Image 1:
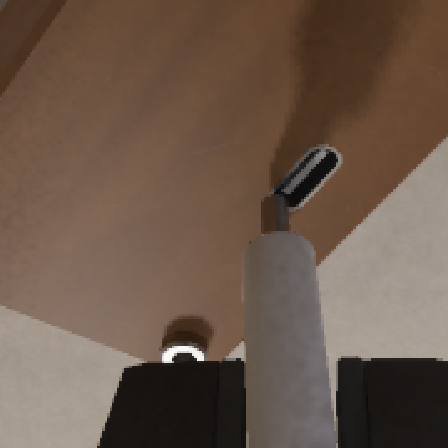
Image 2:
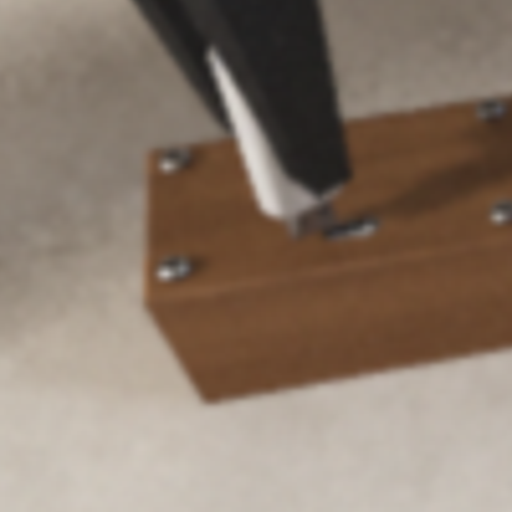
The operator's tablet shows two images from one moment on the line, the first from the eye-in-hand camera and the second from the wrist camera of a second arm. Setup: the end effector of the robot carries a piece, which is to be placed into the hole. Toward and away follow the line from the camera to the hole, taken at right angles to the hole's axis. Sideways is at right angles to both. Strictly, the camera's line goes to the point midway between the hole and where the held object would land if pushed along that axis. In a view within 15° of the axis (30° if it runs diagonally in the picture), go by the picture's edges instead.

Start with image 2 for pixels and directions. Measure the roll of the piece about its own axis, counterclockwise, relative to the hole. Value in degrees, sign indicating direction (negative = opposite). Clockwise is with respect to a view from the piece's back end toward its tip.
34

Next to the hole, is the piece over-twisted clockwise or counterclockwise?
counterclockwise

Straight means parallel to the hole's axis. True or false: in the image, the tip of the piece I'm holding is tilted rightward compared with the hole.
False

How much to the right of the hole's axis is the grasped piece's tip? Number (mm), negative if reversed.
-5

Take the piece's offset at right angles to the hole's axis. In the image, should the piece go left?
No
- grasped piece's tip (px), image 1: (274, 226)
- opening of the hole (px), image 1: (304, 178)
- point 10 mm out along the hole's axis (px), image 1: (306, 269)
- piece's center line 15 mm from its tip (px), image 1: (284, 364)
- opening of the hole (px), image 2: (351, 228)
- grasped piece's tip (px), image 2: (313, 228)
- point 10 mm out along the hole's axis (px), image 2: (330, 181)
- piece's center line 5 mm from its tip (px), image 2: (306, 204)
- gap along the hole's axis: 2 mm
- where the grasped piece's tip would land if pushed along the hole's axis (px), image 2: (316, 235)
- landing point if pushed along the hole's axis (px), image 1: (274, 213)

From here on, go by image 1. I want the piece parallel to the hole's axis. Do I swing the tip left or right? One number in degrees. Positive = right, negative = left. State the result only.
4

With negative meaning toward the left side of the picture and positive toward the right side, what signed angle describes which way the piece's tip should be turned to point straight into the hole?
+4°
